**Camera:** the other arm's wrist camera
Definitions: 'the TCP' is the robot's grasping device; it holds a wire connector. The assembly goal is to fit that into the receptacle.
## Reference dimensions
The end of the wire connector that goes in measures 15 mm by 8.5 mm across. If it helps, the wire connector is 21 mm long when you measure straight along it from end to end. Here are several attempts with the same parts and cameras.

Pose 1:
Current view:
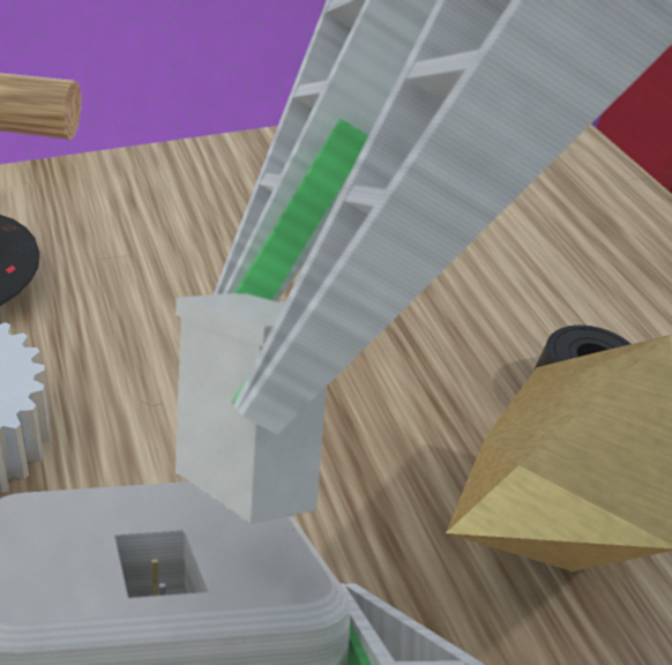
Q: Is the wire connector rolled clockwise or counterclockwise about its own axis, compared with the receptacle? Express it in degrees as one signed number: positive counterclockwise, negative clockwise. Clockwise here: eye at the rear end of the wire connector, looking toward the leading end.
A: 21
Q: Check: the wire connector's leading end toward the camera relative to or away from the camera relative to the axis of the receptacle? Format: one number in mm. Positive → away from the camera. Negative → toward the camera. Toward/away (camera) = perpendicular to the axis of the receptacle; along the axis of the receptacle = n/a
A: -5
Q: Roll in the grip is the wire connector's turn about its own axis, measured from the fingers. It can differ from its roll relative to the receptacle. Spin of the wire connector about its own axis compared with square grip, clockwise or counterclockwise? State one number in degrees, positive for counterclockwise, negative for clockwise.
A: 21

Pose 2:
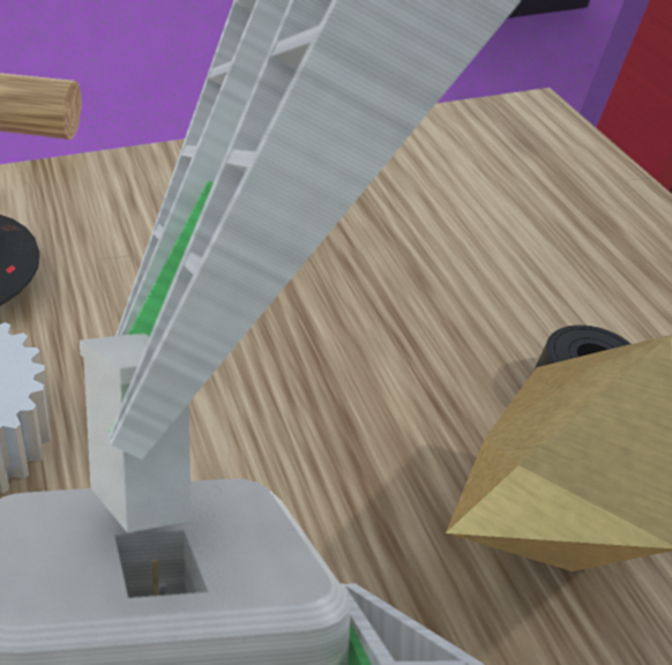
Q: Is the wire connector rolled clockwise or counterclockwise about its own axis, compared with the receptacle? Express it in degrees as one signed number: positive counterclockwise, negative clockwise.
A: 13
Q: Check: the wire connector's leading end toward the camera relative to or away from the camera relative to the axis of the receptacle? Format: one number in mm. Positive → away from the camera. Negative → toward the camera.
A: 8
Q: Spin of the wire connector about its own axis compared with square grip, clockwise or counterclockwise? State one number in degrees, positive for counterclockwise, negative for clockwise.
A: 15

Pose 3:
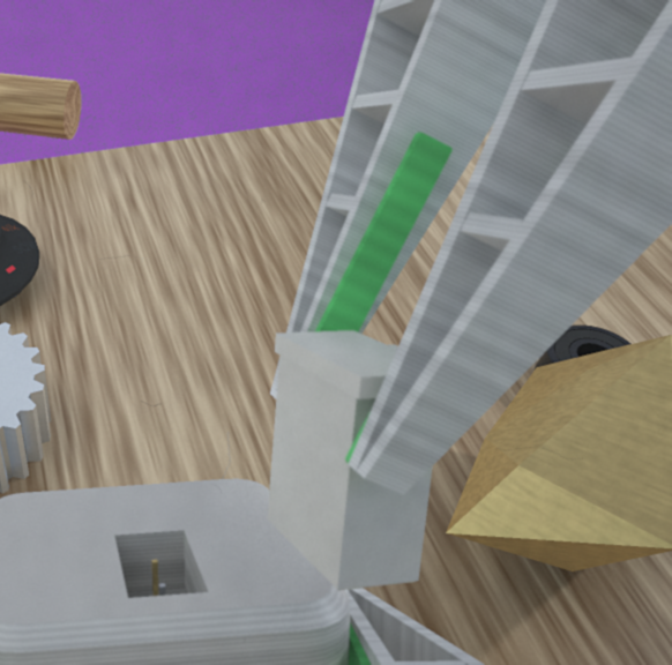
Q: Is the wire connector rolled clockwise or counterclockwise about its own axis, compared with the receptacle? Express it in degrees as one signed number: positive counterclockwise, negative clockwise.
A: 10
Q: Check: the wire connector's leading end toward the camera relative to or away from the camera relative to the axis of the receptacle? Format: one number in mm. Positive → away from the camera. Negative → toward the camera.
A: -12
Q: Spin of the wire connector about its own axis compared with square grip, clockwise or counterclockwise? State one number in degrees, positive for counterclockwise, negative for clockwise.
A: 7

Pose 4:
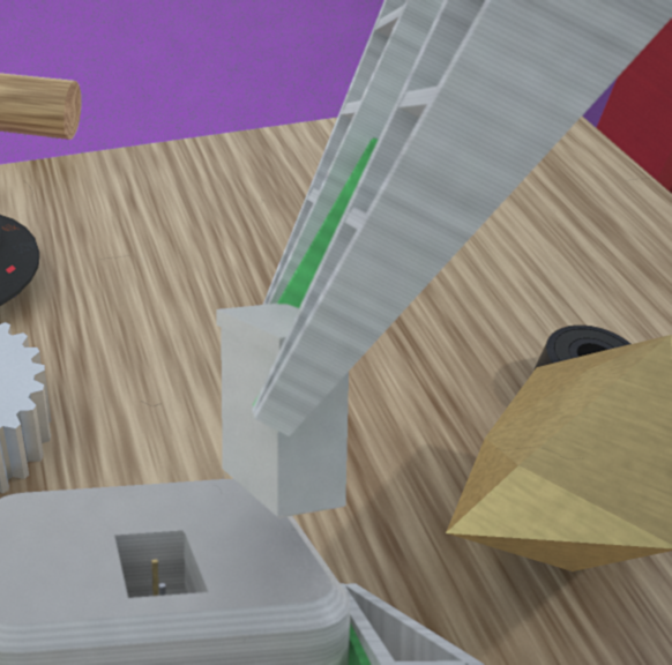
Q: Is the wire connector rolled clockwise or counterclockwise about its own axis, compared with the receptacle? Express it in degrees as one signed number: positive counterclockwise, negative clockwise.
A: 11
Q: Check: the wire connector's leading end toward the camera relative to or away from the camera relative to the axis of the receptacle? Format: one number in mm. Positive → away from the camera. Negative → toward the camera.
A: 3
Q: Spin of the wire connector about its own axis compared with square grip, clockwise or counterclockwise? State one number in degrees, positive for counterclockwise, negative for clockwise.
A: 22

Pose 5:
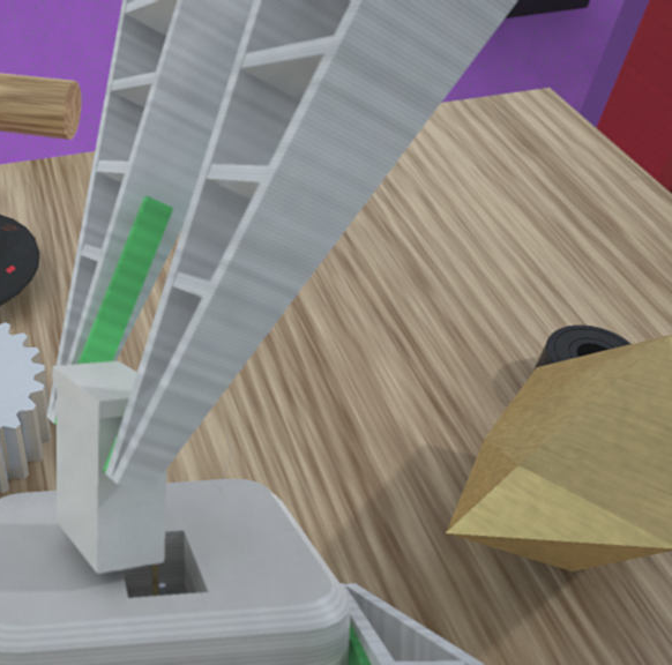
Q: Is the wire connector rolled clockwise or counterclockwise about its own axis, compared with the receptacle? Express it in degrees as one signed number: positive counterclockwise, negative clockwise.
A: 16
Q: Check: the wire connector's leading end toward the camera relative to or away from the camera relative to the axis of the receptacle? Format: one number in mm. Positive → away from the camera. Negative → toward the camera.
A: 2
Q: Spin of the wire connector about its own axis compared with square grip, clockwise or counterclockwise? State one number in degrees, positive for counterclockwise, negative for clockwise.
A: 0

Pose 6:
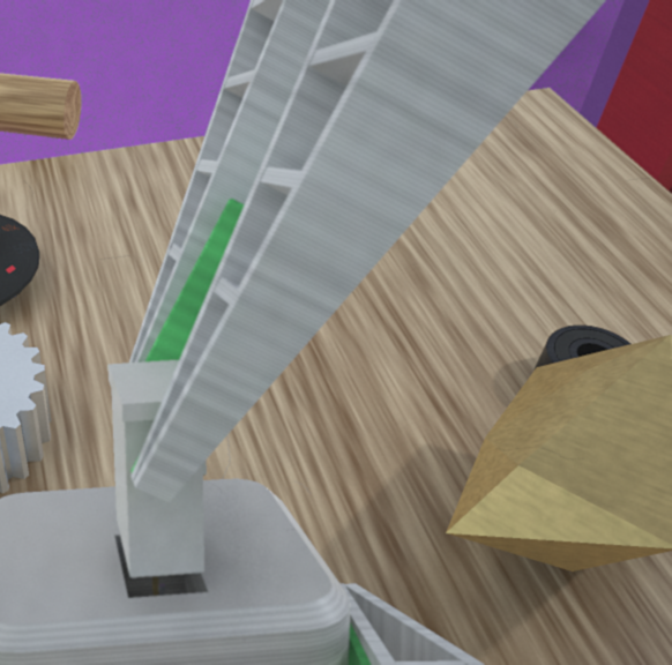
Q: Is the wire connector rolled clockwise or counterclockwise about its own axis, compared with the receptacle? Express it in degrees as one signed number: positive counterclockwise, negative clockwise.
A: 0
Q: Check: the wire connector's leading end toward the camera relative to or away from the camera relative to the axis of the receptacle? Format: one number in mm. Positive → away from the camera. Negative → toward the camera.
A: 0
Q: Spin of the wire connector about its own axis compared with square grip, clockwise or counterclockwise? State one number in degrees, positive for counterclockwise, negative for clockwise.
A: 0

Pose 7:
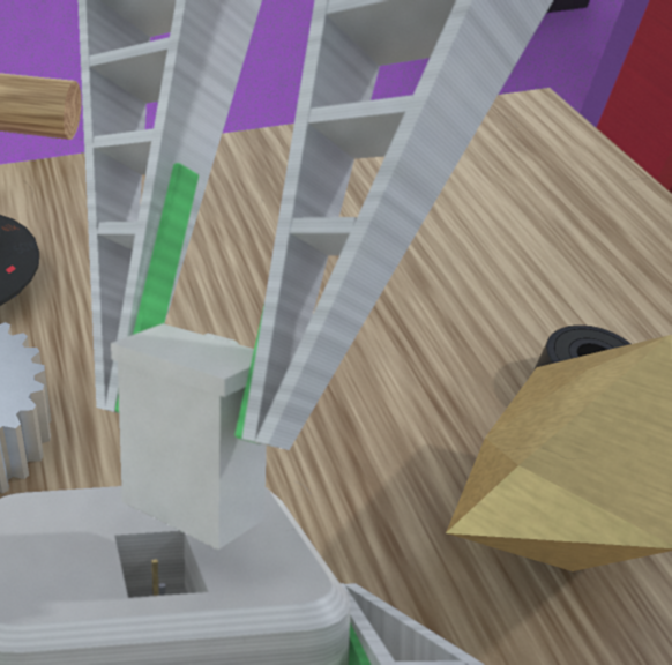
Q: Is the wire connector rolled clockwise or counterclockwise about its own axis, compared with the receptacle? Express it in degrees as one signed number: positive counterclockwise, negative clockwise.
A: 39
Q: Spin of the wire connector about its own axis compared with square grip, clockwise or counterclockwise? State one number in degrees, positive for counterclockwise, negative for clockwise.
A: 0

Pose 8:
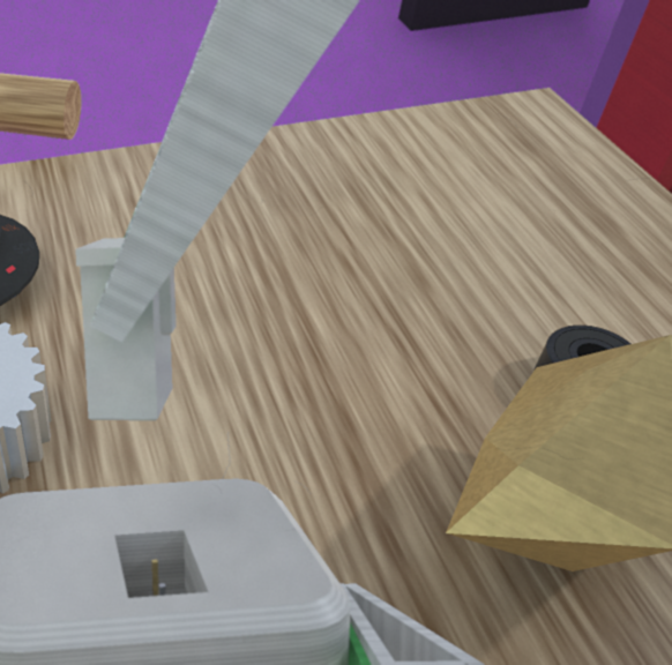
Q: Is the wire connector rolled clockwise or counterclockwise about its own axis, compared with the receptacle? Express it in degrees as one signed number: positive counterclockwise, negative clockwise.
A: -16
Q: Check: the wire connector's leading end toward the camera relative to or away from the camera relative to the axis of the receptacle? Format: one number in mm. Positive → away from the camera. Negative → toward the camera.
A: 10
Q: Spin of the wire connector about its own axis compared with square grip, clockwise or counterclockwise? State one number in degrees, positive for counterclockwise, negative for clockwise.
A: -8
